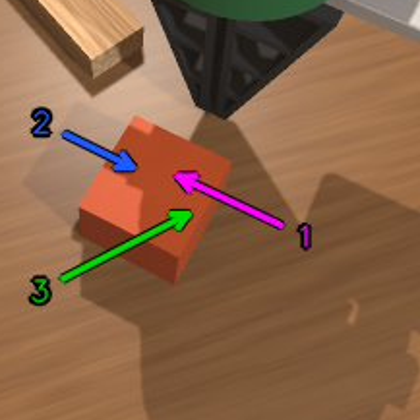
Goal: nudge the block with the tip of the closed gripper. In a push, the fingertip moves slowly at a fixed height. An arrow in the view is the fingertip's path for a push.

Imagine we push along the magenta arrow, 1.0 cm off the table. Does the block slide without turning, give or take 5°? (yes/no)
no
